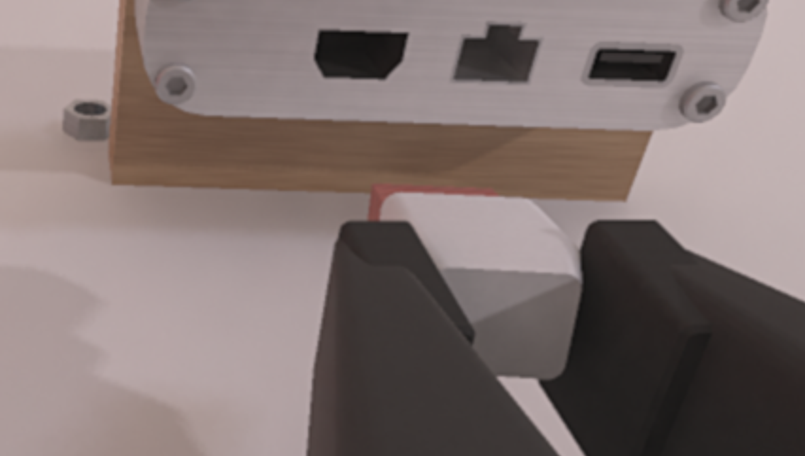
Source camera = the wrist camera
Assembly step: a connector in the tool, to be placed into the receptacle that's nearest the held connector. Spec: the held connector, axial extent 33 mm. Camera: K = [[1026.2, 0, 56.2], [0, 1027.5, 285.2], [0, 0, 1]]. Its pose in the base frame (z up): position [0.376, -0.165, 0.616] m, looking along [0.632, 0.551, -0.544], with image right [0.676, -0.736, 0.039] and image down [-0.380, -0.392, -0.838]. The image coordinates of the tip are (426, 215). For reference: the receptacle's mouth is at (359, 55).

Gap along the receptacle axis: 44.9 mm
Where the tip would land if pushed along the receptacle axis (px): (338, 75)
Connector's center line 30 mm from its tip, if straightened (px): (522, 369)
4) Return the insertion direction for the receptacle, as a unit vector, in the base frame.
[0.73, 0.68, 0.00]
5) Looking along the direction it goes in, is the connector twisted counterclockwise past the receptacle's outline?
Yes.
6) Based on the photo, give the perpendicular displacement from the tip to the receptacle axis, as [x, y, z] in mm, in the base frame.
[1.7, -1.8, 3.4]
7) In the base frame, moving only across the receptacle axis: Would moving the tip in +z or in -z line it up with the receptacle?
+z
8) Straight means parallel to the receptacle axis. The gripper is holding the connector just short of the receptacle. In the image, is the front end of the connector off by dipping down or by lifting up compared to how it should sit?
down
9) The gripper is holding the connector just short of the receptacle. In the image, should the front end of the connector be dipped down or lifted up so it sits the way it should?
up
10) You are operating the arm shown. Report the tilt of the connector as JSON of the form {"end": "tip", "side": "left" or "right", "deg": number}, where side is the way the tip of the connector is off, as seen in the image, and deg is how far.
{"end": "tip", "side": "right", "deg": 8}
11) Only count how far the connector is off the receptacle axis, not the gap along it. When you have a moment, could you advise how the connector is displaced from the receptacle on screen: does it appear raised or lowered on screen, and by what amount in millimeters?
Lowered, 3.3 mm
